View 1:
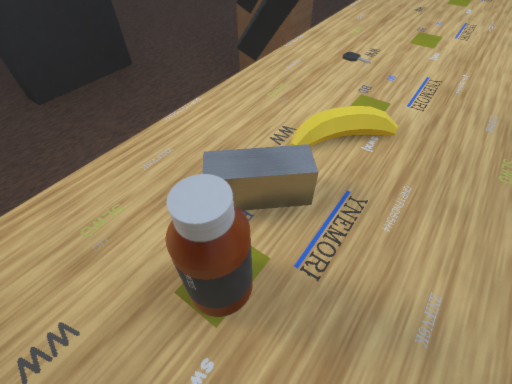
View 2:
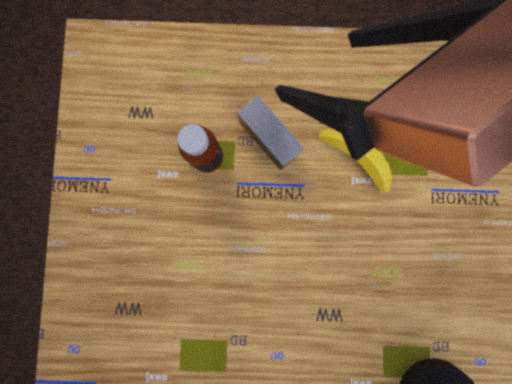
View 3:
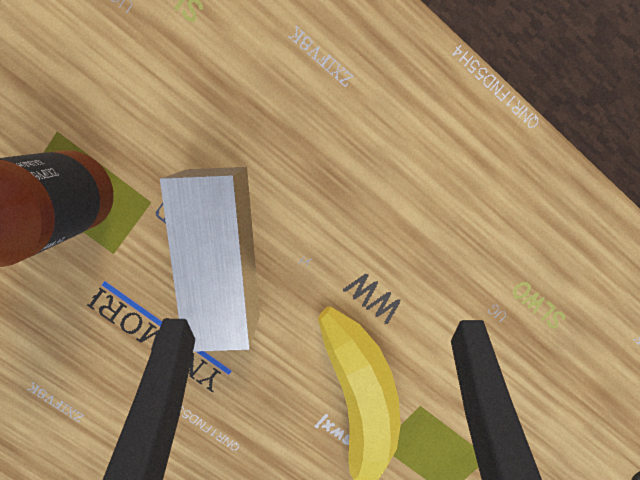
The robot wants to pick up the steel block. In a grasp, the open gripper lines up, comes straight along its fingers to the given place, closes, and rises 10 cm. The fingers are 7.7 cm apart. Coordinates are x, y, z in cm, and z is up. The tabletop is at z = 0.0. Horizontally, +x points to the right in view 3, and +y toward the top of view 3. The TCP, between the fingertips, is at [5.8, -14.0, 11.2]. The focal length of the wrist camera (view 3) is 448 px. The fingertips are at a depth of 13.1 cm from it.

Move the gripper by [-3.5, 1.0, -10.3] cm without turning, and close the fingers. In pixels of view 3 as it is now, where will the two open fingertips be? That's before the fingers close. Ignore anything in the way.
[178, 219] and [329, 219]

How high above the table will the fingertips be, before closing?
0.9 cm

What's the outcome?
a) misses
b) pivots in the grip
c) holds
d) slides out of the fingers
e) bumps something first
c

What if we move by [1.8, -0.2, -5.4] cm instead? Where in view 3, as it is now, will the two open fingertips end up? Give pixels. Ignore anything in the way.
[273, 273] and [461, 274]

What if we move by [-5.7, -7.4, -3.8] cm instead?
[94, 449] and [278, 451]

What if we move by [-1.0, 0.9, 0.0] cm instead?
[155, 301] and [423, 303]

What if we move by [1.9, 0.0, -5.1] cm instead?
[273, 272] and [465, 273]

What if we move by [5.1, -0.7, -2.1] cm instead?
[360, 321] and [587, 322]
